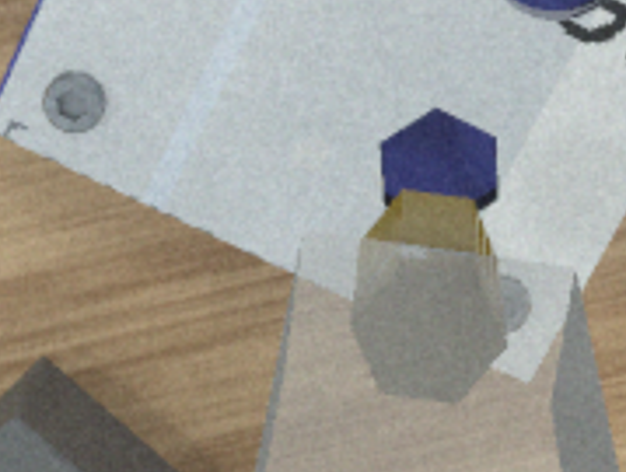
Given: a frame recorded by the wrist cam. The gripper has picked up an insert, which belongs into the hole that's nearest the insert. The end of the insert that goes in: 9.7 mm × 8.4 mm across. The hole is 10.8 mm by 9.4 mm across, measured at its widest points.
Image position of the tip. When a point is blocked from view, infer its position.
[429, 248]

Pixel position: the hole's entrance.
[439, 171]

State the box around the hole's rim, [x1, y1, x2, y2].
[380, 110, 498, 230]

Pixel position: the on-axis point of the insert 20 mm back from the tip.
[428, 362]

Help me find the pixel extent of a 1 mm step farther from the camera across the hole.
11.8

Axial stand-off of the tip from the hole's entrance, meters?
0.0217 m

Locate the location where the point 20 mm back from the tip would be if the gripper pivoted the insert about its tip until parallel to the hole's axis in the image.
[428, 362]

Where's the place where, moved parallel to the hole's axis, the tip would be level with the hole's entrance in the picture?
[429, 158]

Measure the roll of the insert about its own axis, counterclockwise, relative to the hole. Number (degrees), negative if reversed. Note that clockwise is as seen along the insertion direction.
19

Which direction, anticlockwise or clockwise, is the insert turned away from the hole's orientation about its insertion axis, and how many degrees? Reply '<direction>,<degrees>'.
anticlockwise,19

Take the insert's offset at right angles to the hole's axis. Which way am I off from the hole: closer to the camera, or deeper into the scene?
Closer to the camera.

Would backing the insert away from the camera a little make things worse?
No

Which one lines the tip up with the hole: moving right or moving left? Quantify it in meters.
0.0008 m right

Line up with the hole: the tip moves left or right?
Right
